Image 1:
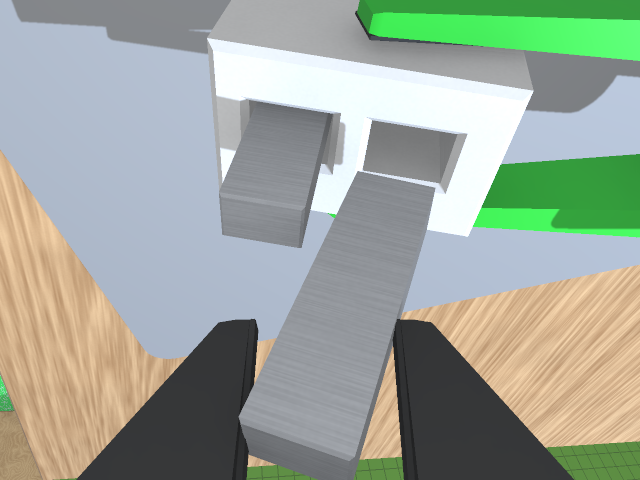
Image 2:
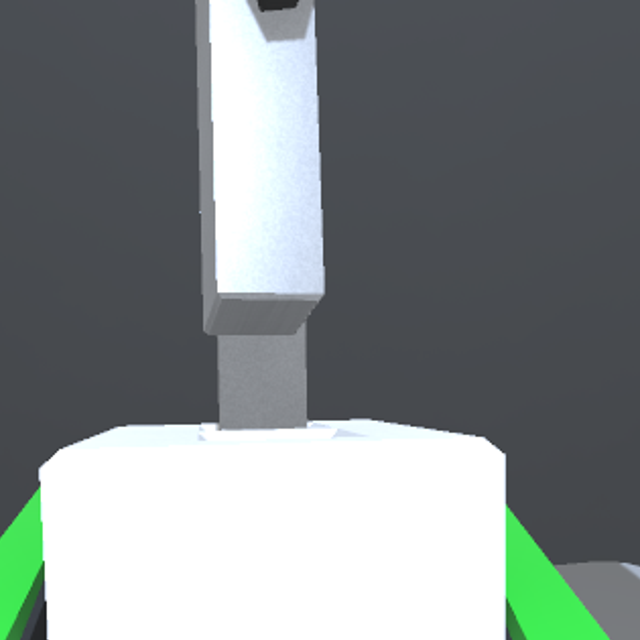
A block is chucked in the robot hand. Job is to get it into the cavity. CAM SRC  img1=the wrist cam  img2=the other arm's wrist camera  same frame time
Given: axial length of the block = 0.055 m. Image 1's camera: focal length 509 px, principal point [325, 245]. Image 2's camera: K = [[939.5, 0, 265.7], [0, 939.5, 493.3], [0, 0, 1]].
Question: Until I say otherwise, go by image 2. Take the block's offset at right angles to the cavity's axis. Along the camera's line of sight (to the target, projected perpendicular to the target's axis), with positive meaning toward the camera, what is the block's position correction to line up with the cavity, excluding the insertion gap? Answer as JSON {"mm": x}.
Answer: {"mm": 2.1}
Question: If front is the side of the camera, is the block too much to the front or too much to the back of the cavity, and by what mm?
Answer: Too much to the back, 2.1 mm.
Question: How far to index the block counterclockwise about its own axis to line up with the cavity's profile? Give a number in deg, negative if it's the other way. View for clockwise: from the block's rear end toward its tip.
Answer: -5
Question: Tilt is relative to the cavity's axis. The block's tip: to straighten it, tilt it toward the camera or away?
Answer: Away, by 11°.
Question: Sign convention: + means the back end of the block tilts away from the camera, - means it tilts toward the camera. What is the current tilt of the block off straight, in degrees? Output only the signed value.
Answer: +11
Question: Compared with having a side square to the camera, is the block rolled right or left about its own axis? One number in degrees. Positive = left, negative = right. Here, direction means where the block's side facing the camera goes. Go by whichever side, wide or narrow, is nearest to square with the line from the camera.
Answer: -9
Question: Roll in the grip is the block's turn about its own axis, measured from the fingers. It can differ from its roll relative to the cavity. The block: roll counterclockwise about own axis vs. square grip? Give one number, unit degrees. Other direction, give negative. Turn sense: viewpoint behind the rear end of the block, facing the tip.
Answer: 0
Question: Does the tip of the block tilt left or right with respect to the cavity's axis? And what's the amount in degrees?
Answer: 0°
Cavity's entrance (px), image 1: [407, 157]
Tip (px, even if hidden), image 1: [393, 199]
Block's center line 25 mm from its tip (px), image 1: [359, 289]
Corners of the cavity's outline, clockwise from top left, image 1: [371, 124], [457, 138], [440, 188], [361, 174]
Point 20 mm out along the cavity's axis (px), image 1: [404, 221]
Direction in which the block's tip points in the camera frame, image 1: [0.32, -0.68, 0.66]
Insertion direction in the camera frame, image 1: [0.14, -0.73, 0.67]
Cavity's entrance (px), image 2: [275, 434]
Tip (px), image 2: [260, 318]
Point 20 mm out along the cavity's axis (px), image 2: [271, 248]
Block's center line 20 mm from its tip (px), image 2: [255, 144]
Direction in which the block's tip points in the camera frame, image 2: [0.03, 1.00, -0.08]
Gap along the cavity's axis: 12.7 mm
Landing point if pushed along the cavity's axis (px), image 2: [263, 433]
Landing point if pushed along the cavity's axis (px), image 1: [396, 160]
